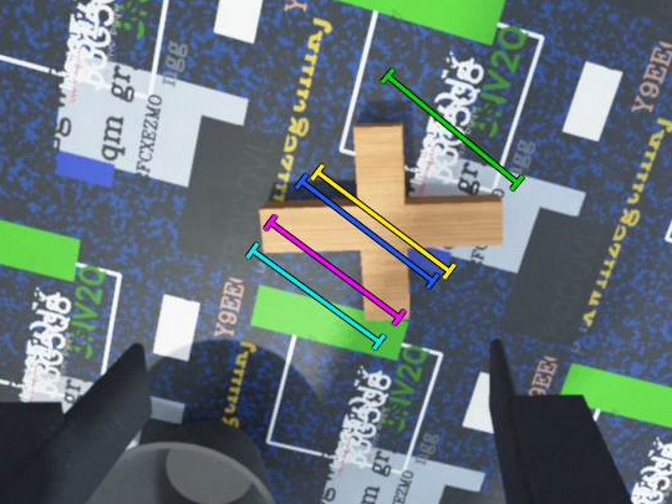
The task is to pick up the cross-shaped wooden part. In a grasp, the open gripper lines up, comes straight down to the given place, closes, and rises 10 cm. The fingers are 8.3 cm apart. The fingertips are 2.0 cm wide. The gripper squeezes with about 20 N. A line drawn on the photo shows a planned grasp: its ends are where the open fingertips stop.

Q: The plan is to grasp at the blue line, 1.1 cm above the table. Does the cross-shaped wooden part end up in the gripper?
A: Yes.
